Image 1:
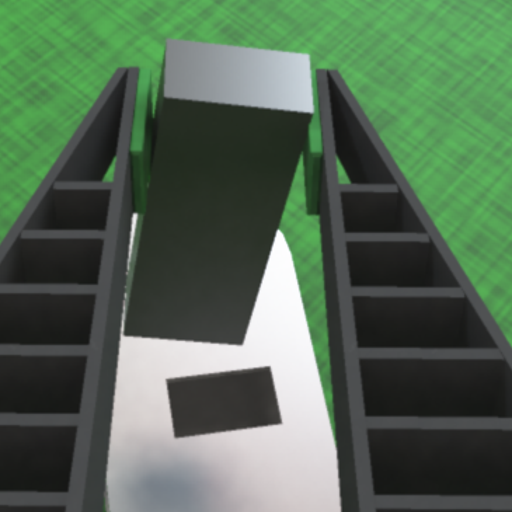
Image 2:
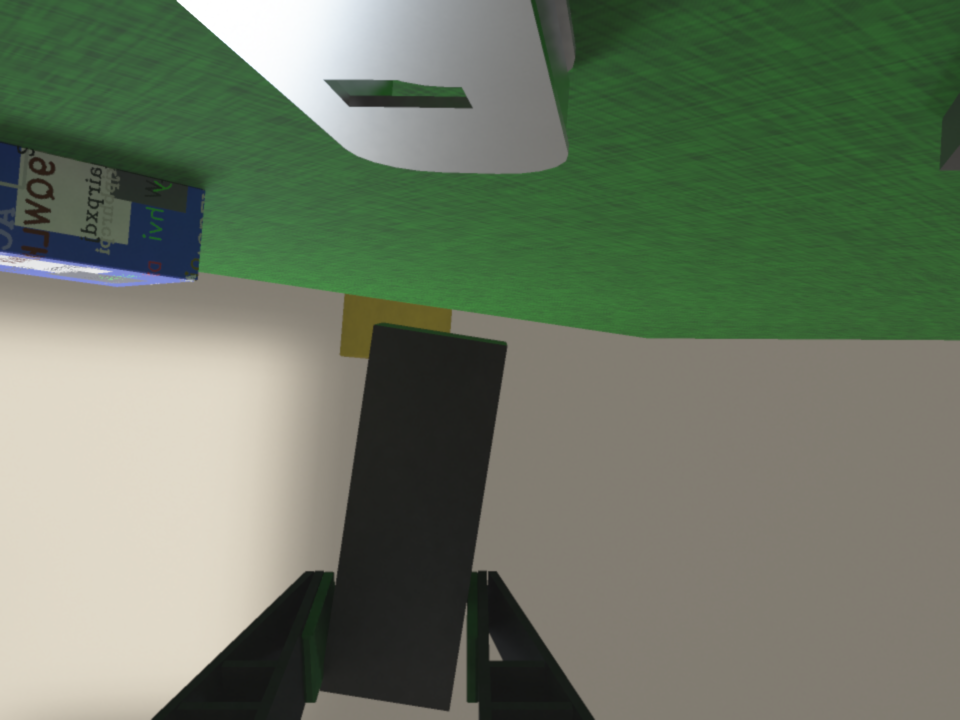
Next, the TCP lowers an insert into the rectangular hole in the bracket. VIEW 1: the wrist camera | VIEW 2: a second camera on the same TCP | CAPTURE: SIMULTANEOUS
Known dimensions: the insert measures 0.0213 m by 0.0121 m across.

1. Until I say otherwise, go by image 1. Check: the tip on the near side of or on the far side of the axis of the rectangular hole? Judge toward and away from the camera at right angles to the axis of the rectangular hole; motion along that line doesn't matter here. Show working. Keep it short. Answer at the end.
Image 1: tip at (183, 312), rectangular hole at (223, 401)
Image 2: tip at (442, 333), rectangular hole at (400, 94)
Let g be the gap along the axis, d the offset away from image 1's camera, and s the offset to the right in image 1
s ≈ -9.9 mm
In image 1 it looks 14.0 mm out along the axis: 0.42 g + 0.91 d + 0.04 s = 14.0
In image 2 it looks 36.6 mm out along the axis: 0.95 g + 0.32 d = 36.6
Solving: g = 39.3 mm, d = -2.3 mm
Answer: near side
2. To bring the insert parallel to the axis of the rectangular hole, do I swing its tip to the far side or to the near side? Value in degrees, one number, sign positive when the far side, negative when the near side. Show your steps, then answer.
Tip at (183, 312)
50 mm back along its center line: (227, 123)
If it were straight, that would be at (200, 148)
The difference has a component of 30.9 px to the far side
At about 5.39 px/mm, that's 30.9 / 5.39 = 5.7 mm
Its tail end leans asin(5.7 / 50) = 7° that way, so its tip points to the near side
Answer: 7
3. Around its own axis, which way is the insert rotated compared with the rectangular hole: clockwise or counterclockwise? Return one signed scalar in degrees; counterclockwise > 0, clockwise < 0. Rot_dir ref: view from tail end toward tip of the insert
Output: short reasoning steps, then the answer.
Across its tip, its midline runs from (124, 307) to (242, 317)
Matched to the rectangular hole, that would run from (124, 316) to (241, 308)
So it's rolled about 10° clockwise
Answer: -10
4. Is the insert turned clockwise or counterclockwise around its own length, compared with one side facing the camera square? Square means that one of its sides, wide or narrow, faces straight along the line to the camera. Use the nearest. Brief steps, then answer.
Across its tip, its midline runs from (124, 307) to (242, 317)
Square to the camera, that would run from (126, 299) to (241, 325)
So it's rolled about 10° counterclockwise
Answer: counterclockwise
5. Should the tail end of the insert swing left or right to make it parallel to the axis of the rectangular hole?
left
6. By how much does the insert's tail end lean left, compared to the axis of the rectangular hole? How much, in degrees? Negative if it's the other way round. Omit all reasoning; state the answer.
-4
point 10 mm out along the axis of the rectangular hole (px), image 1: (227, 380)
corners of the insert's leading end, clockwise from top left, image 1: (126, 279), (241, 289), (242, 345), (122, 336)
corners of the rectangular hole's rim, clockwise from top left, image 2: (322, 79), (458, 80), (473, 108), (348, 106)
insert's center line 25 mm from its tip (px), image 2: (419, 481)
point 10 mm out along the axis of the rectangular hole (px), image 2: (395, 153)
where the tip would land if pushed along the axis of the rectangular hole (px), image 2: (460, 96)
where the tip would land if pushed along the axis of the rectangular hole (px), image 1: (174, 404)
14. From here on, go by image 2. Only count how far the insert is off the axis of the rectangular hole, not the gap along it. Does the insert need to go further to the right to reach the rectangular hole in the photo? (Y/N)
N
